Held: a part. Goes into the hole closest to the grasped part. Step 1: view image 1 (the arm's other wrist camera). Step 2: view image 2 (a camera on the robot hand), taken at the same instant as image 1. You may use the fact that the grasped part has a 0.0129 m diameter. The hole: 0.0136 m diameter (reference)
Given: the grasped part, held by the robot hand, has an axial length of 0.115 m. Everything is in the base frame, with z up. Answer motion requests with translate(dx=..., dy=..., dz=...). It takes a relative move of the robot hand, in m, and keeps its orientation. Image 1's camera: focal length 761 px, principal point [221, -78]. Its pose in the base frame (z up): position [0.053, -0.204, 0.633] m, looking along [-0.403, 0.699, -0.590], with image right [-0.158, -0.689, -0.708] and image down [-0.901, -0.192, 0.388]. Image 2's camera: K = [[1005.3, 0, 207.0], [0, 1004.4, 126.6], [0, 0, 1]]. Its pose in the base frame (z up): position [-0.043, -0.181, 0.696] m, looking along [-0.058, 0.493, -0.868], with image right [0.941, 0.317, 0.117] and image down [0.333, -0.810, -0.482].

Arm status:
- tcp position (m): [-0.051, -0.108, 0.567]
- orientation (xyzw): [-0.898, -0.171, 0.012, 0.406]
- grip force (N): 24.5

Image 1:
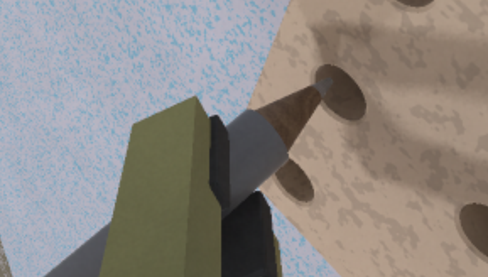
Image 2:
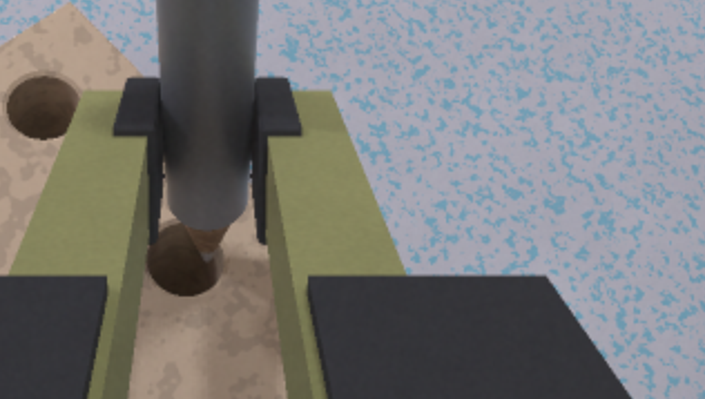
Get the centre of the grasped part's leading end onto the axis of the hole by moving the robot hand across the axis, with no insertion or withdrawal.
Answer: translate(dx=-0.004, dy=-0.001, dz=0.000)
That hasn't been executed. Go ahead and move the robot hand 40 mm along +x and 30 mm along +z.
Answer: translate(dx=0.040, dy=0.000, dz=0.030)
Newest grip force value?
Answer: 24.5 N
